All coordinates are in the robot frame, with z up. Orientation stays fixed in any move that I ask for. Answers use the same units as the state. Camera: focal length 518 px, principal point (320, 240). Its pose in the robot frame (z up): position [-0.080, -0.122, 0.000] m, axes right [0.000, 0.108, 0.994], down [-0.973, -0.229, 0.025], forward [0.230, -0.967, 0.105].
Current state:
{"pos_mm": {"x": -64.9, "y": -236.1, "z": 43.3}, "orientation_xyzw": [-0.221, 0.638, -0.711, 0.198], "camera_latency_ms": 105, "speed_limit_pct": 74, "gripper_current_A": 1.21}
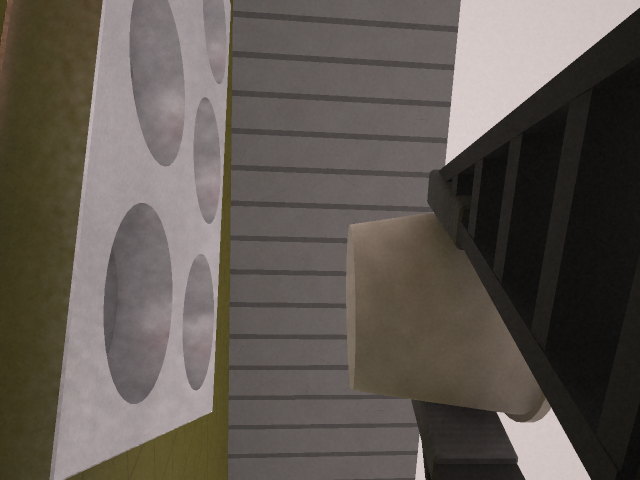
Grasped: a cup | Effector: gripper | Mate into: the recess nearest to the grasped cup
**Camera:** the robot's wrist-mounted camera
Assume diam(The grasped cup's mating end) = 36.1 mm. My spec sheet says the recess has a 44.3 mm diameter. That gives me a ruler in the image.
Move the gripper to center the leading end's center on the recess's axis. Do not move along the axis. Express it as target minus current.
{"x": 1.2, "y": -1.6, "z": 0.2}
